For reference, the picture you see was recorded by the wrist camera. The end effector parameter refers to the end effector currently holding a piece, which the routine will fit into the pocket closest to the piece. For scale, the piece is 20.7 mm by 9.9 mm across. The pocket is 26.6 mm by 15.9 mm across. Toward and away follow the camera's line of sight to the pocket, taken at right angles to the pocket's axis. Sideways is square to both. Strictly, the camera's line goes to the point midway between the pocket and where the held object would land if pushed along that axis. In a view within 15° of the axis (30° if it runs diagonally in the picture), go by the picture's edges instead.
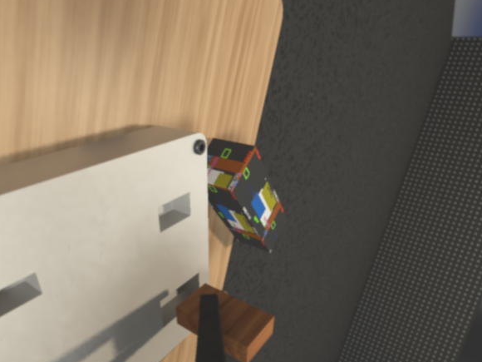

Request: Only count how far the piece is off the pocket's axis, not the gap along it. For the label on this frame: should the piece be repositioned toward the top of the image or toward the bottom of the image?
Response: Bottom
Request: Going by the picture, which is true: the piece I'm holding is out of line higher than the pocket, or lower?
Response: higher
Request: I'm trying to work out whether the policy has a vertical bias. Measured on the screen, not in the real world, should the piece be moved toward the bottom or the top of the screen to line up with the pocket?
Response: Bottom
